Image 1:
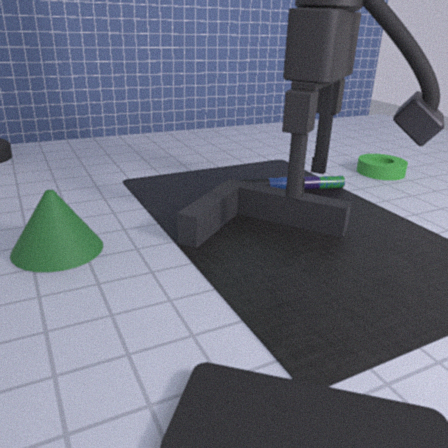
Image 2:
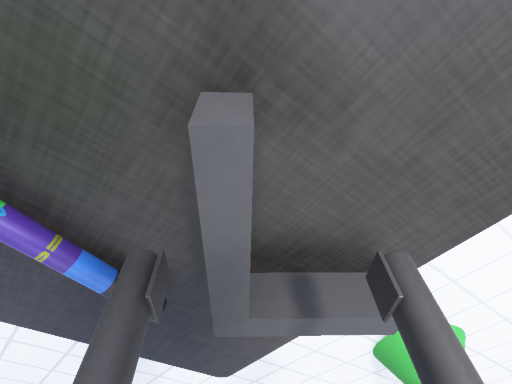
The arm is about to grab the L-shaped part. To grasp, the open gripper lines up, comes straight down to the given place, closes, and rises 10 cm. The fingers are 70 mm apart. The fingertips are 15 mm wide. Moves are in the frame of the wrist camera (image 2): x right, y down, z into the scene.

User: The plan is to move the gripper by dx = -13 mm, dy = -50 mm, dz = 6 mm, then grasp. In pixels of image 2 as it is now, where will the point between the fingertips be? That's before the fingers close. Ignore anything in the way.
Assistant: (234, 121)

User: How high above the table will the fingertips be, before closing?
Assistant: 17 mm

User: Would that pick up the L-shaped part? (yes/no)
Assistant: yes

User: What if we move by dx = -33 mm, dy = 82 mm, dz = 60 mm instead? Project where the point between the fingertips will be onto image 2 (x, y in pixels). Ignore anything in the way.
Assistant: (206, 383)

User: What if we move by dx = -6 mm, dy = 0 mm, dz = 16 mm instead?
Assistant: (253, 253)
